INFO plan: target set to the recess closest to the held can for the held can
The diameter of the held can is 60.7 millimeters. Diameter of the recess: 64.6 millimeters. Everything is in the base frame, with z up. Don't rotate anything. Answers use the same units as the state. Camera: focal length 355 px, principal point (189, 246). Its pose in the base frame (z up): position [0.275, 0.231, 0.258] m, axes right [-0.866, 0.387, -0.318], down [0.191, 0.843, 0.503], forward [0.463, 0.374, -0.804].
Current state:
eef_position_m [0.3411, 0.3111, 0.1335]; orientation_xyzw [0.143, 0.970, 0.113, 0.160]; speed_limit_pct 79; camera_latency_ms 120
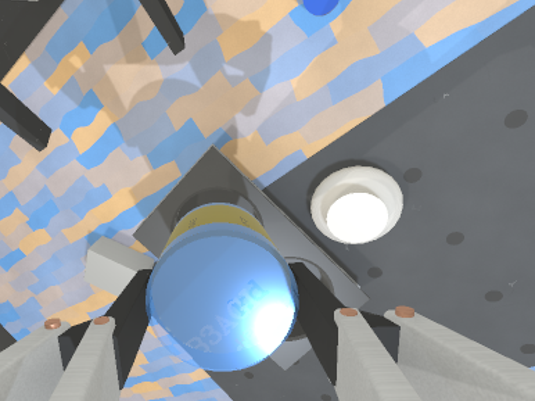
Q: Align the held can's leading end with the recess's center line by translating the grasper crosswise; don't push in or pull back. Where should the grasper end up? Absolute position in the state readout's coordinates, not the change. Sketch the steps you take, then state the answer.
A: Now at [0.3411, 0.3111, 0.1335]
Move by [0.0001, -0.0012, -0.0002]
x: 0.3411 + 0.0001 = 0.3412
y: 0.3111 - 0.0012 = 0.3099
z: 0.1335 - 0.0002 = 0.1333
Answer: [0.3412, 0.3099, 0.1333]
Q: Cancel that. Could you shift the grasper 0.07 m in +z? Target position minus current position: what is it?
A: [0.0000, 0.0000, 0.0700]
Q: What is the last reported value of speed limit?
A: 79%
